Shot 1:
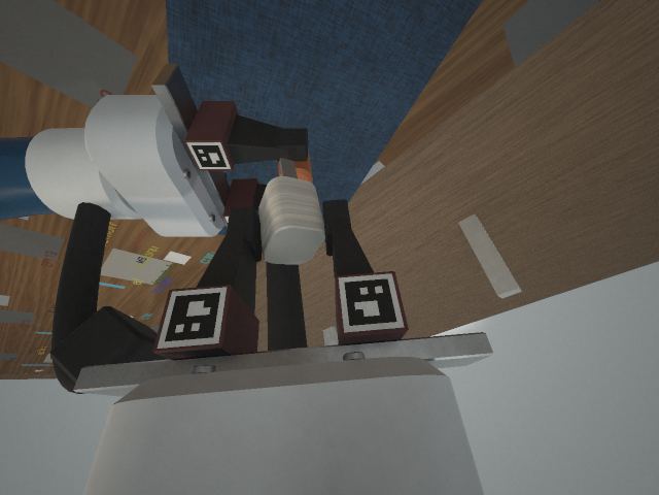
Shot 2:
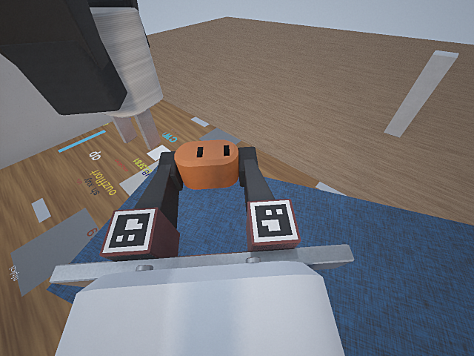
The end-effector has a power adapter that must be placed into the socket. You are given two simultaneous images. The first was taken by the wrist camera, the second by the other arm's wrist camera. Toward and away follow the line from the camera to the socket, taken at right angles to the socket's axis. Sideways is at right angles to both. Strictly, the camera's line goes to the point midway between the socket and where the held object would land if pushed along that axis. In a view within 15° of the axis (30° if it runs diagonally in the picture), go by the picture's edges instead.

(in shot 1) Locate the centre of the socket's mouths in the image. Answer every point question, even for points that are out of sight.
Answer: (295, 197)

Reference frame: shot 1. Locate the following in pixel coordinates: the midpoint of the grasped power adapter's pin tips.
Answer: (282, 171)

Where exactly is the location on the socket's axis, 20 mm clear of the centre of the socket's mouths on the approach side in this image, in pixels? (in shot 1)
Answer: (297, 225)

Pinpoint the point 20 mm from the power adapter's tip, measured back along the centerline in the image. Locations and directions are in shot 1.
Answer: (287, 204)

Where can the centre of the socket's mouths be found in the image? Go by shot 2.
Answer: (213, 151)

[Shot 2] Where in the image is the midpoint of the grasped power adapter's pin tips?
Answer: (143, 142)

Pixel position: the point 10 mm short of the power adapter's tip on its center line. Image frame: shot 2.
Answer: (133, 121)

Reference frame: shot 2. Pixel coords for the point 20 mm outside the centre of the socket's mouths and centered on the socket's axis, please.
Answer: (207, 113)

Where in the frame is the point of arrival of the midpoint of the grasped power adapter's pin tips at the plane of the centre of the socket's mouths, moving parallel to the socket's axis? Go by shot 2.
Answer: (151, 160)

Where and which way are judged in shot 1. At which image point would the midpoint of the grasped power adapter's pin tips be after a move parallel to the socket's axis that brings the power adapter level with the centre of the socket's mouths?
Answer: (281, 156)

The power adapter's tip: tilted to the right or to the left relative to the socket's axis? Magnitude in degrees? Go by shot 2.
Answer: 2° left

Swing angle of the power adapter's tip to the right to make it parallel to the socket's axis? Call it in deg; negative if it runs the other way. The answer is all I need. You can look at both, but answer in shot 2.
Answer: 2

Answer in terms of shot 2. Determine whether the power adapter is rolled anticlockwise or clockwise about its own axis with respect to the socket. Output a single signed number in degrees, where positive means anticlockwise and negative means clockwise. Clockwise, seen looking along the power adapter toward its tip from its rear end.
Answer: -25

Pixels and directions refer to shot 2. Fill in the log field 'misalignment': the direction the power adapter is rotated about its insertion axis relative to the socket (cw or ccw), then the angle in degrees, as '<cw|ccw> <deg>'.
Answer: cw 25

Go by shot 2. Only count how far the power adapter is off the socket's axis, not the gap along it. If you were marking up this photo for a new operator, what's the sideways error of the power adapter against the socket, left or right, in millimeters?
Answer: Left, 28 mm

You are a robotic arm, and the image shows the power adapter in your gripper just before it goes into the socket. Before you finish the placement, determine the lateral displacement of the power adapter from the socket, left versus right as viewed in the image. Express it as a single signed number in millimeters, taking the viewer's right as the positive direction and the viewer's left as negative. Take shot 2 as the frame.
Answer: -28 mm

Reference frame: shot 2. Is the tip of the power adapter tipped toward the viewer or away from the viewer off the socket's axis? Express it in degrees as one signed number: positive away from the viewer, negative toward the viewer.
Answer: -4

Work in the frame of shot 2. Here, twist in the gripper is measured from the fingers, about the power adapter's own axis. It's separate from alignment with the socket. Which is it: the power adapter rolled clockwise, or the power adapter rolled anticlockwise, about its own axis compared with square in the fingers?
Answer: Clockwise

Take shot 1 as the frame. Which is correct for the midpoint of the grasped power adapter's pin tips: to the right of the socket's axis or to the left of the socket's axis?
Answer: Left

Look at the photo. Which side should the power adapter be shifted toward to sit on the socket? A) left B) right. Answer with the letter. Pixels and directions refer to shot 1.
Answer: B
